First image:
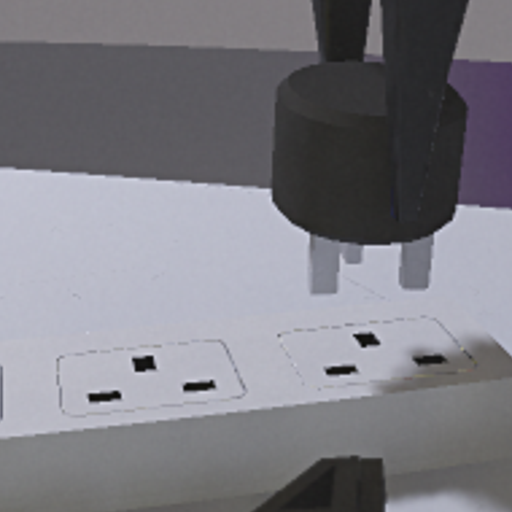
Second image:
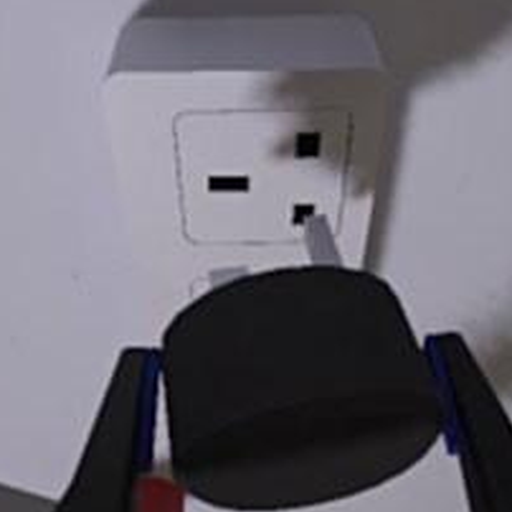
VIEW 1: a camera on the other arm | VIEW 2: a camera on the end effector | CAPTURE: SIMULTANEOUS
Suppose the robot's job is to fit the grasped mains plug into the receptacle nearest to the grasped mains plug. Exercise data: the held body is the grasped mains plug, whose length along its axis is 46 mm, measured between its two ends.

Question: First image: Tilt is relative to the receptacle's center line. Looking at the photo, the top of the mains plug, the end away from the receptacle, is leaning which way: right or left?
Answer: right
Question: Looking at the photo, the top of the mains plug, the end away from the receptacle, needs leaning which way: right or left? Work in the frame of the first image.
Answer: left
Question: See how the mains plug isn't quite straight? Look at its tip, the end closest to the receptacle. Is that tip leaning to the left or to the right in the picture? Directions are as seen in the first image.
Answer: Left
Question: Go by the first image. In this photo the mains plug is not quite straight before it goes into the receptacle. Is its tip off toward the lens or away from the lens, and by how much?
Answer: Away from the lens, 7°
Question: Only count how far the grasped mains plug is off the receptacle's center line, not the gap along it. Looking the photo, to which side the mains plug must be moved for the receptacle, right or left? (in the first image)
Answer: Right
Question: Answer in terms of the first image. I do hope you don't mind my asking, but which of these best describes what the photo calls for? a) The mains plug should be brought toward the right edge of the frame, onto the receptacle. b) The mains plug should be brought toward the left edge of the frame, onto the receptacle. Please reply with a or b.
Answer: a
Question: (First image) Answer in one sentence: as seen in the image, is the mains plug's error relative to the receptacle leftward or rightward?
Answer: Its error is leftward.
